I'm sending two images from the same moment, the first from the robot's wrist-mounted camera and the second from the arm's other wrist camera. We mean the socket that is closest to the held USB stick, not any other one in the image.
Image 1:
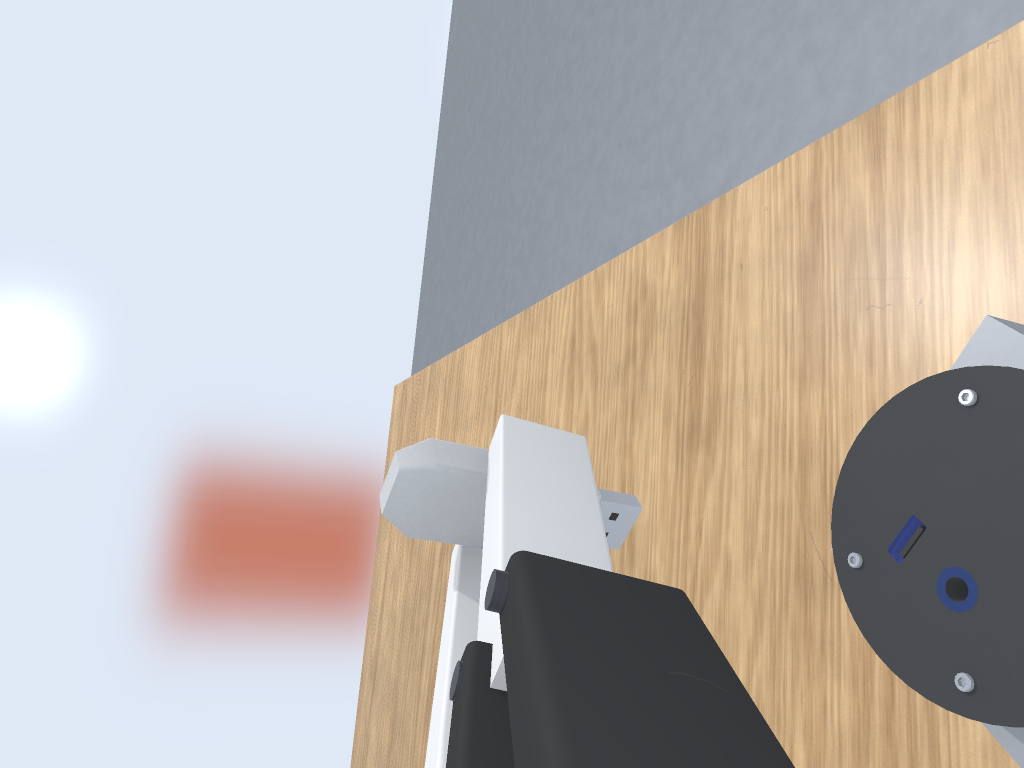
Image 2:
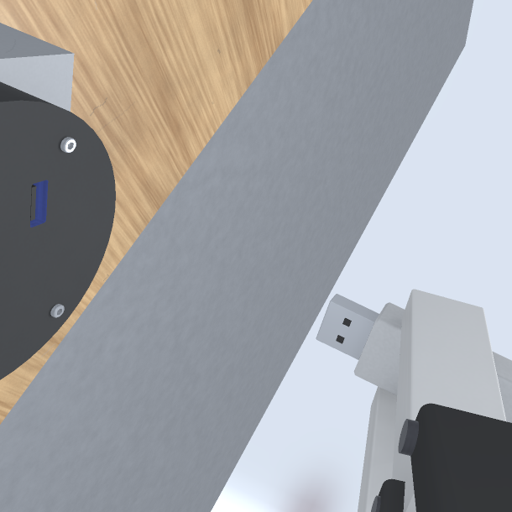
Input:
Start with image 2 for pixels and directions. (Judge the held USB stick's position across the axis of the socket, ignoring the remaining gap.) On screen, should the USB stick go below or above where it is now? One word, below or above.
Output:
below

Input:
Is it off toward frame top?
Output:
Yes

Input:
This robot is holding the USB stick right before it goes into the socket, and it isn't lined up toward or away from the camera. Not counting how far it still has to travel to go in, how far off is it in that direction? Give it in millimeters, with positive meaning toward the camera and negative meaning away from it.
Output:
+1 mm

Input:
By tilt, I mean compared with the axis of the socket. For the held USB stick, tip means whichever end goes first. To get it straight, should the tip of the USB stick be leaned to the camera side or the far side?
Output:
Lean it 4° to the far side.

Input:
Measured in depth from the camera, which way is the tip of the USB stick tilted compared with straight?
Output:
Toward the camera

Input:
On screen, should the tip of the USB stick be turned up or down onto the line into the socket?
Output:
down

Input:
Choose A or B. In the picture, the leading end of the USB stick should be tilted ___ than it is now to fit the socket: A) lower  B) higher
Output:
A
